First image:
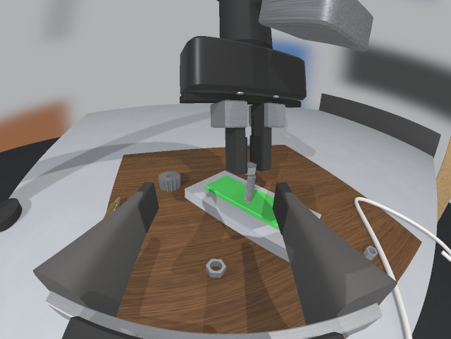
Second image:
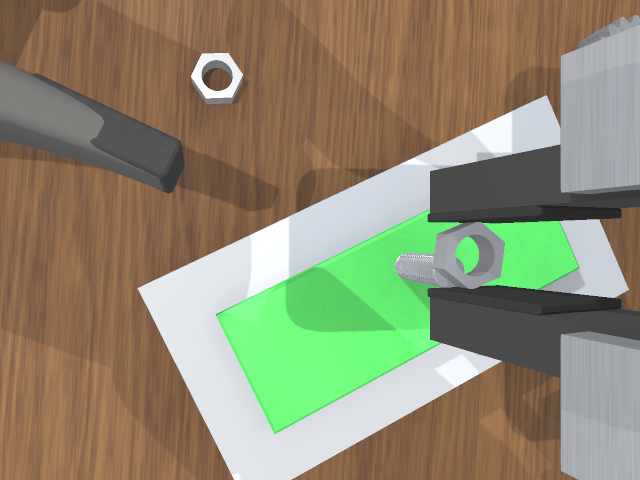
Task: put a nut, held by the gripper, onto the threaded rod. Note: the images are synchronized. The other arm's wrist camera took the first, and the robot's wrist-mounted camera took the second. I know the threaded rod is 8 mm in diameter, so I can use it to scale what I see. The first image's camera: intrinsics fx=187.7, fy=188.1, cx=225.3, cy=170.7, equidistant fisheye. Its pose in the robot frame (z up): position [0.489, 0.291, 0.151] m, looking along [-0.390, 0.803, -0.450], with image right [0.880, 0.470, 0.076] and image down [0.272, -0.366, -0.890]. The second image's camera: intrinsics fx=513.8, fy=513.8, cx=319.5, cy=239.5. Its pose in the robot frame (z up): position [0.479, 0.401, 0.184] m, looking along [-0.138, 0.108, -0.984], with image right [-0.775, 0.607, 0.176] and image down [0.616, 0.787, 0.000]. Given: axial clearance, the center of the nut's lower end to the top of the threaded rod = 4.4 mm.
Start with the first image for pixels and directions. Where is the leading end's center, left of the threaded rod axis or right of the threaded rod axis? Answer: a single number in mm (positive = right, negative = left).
-3.8

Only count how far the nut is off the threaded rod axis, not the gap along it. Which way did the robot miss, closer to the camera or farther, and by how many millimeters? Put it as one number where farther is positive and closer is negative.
-1.8 mm

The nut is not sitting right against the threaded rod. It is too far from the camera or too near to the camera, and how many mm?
Too near to the camera, by 1.8 mm.
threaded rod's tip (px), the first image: [251, 175]
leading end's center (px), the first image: [248, 171]
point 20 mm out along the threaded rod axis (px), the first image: [255, 155]
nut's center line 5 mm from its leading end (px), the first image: [249, 166]
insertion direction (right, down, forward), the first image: [-0.08, 0.89, 0.45]
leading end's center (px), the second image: [460, 254]
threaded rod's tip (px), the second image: [449, 272]
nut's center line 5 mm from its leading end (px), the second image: [471, 255]
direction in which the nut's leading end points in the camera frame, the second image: [-0.18, 0.00, 0.98]
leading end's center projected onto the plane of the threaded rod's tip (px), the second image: [452, 254]
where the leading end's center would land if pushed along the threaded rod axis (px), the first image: [247, 175]

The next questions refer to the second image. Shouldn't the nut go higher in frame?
No

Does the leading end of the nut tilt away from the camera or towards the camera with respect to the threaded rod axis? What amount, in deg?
0.0°

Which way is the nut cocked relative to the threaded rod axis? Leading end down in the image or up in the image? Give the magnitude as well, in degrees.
0.0°
